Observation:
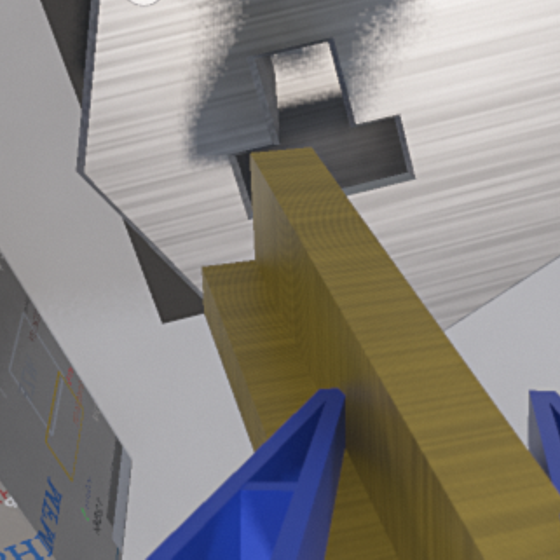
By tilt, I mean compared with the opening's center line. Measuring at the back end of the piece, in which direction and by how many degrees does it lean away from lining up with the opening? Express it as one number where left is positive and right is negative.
-11°

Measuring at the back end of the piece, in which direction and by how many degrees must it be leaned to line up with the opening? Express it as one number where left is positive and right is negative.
+11°

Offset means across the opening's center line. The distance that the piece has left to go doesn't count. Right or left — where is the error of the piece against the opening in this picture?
Left

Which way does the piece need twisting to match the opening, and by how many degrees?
Counterclockwise, 13°

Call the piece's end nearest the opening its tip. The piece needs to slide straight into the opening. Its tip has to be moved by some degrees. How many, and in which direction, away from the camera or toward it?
8 degrees, toward the camera.

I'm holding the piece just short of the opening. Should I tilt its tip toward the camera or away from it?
Toward the camera.

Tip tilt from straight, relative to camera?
8° away from the camera.
